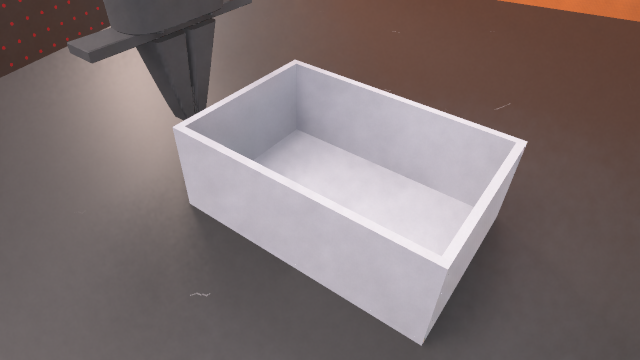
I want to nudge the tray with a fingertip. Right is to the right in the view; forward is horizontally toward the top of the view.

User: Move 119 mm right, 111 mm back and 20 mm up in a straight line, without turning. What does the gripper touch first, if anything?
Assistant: The tray
